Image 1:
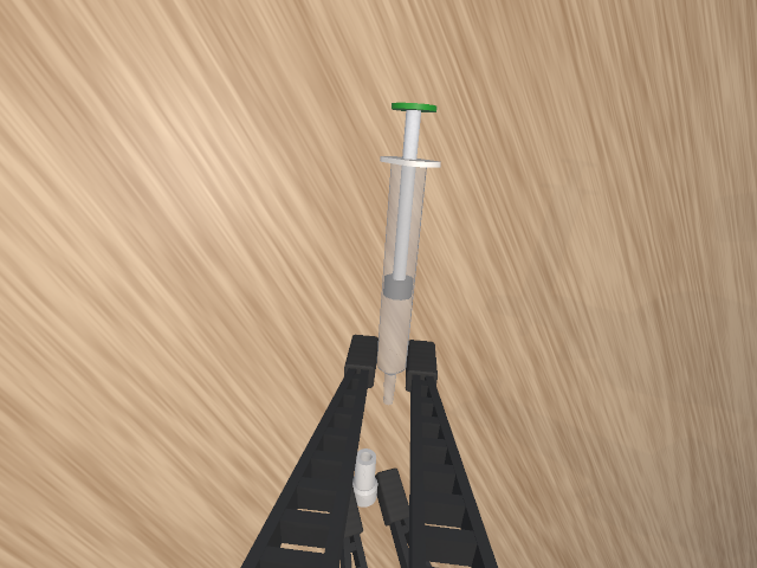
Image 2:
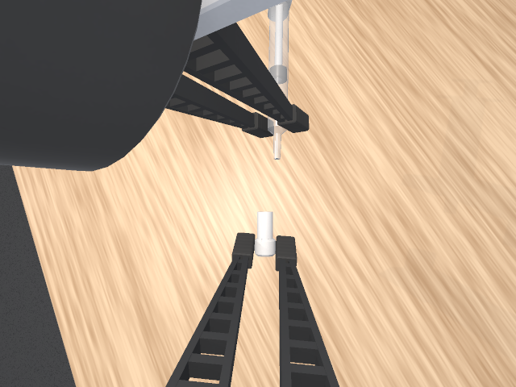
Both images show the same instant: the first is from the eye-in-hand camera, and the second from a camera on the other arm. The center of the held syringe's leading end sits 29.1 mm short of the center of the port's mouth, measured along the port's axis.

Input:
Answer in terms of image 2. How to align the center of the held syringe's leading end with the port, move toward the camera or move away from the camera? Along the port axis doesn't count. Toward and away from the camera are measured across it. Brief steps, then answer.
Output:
Image 2: tip at (276, 158), port at (264, 211)
Image 1: tip at (388, 401), port at (365, 456)
Let g be the gap along the axis, d the offset away from image 2's camera, and s the offset to the right in image 2
s ≈ 6.8 mm
In image 2 it looks 29.0 mm out along the axis: 1.0 g + 0.02 d = 29.0
In image 1 it looks 19.9 mm out along the axis: 0.67 g + 0.68 d + 0.3 s = 19.9
Solving: g = 29.0 mm, d = -2.4 mm
So: Away

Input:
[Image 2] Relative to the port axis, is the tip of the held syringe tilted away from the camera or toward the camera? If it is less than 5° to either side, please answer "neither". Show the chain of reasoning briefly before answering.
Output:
If it were straight, the held syringe would be seen about 100° from end-on
It's seen about 102° from end-on
Its tail end leans 102 - 100 = 2° away from the camera, so its tip points toward the camera
So: neither

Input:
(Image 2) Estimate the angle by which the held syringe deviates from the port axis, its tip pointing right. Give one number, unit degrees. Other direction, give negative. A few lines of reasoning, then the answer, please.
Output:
Tip at (276, 158)
50 mm back along its center line: (278, 71)
If it were straight, that would be at (276, 70)
The difference has a component of 2.0 px right
At about 1.78 px/mm, that's 2.0 / 1.78 = 1.1 mm
Its tail end leans asin(1.1 / 50) = 1° that way, so its tip points left
So: -1
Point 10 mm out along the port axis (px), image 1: (367, 438)
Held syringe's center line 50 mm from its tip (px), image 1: (398, 281)
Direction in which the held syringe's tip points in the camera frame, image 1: [-0.06, 0.93, 0.36]
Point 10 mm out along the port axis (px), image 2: (264, 193)
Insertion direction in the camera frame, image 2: [0.00, 1.00, -0.04]
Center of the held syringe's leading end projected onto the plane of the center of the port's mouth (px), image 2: (277, 211)
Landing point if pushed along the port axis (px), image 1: (383, 457)
